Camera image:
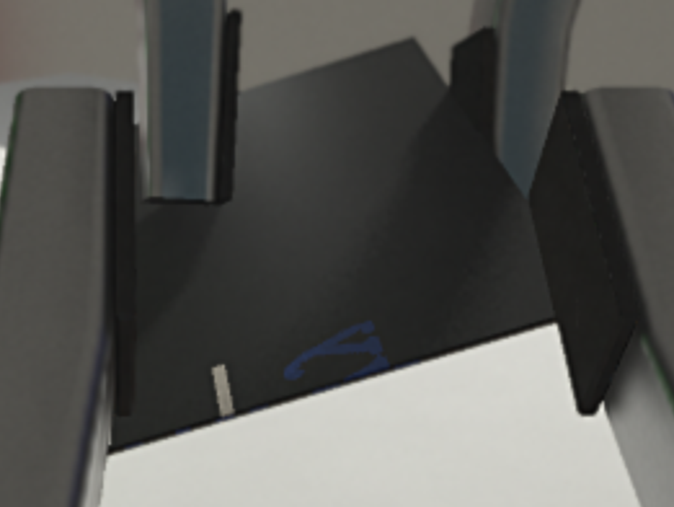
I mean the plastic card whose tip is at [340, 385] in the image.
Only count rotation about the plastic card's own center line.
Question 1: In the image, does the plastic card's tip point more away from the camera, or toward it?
toward

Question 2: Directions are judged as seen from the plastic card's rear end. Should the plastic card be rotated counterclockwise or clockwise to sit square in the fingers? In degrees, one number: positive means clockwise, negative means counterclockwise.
-23

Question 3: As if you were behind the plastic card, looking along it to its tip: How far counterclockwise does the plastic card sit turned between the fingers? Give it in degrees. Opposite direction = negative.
-23

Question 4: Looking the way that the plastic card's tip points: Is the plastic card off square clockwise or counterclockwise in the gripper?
clockwise
